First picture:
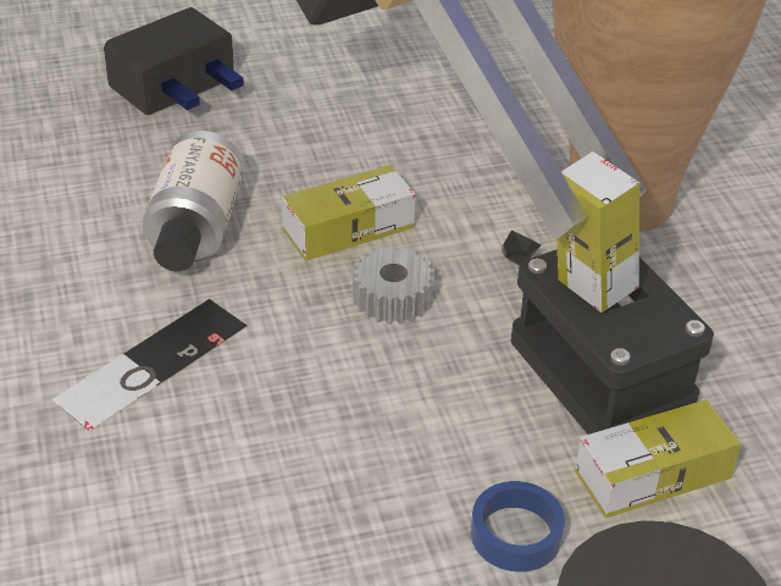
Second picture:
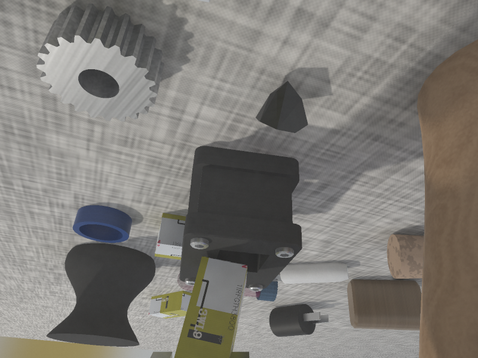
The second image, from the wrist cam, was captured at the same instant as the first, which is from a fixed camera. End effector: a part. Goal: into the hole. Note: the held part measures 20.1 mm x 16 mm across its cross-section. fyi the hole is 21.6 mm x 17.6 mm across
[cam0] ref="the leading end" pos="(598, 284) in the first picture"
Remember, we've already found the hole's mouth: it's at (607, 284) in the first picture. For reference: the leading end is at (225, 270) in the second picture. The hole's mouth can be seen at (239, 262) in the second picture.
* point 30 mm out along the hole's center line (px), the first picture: (619, 211)
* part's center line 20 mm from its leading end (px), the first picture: (597, 239)
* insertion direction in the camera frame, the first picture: [-0.02, 0.74, 0.67]
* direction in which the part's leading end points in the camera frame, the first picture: [0.12, 0.69, 0.71]
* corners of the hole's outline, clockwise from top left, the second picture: (219, 249), (269, 255), (257, 272), (213, 268)
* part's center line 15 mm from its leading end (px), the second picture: (215, 311)
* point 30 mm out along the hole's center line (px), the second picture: (235, 351)
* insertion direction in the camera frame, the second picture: [0.05, -0.86, 0.51]
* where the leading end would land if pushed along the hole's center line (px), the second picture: (226, 261)
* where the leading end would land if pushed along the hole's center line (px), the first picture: (597, 291)
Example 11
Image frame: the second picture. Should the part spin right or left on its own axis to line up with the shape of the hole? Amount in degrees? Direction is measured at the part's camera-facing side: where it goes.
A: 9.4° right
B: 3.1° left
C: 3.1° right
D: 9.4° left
A
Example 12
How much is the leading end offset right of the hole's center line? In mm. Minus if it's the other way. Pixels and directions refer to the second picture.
-5
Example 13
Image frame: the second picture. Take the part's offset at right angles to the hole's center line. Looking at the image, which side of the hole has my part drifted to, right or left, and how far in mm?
Left, 5 mm
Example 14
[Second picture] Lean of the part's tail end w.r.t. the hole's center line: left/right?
left
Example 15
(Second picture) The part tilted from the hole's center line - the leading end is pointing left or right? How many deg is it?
8.9° right
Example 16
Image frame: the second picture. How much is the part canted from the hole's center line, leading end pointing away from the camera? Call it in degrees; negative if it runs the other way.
1.4
